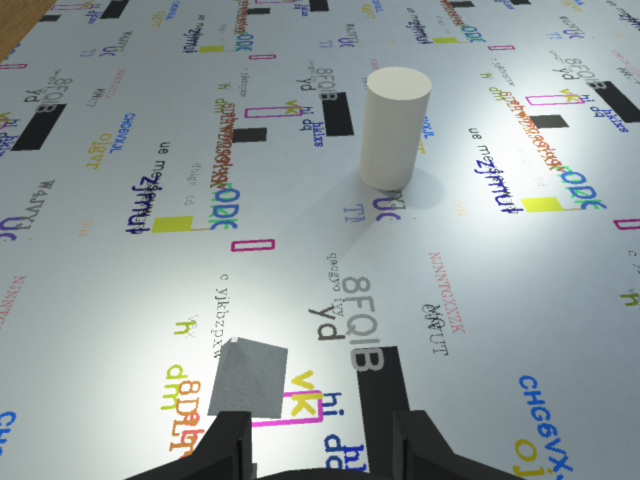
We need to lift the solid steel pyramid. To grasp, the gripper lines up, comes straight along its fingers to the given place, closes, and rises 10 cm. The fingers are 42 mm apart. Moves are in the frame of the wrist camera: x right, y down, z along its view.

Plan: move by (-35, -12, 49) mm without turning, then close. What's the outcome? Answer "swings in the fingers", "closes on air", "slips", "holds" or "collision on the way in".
holds

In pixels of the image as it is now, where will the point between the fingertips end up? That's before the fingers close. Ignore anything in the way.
(239, 353)

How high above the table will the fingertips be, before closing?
24 mm
